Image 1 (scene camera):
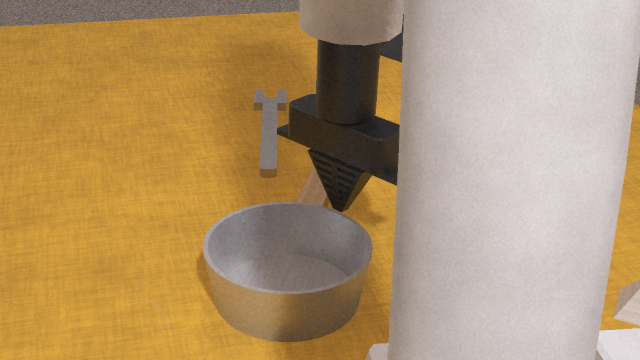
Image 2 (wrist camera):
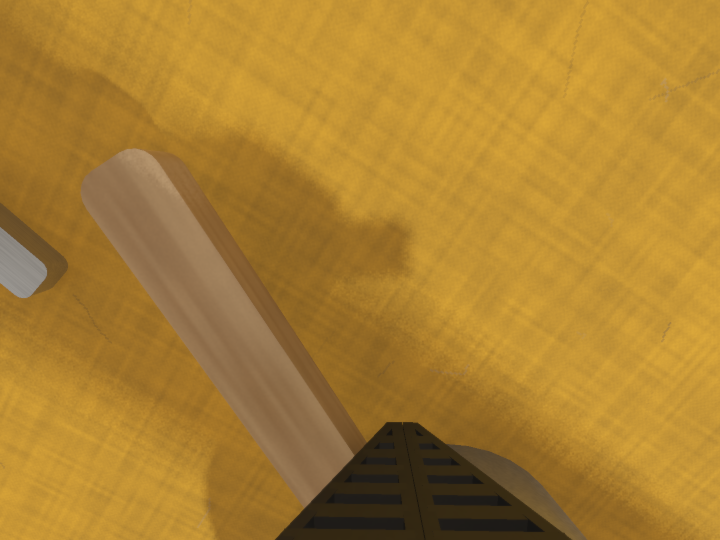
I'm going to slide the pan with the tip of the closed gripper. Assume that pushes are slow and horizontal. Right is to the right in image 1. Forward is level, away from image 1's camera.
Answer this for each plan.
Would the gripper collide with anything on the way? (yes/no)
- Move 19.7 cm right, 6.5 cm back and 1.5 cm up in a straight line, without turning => no
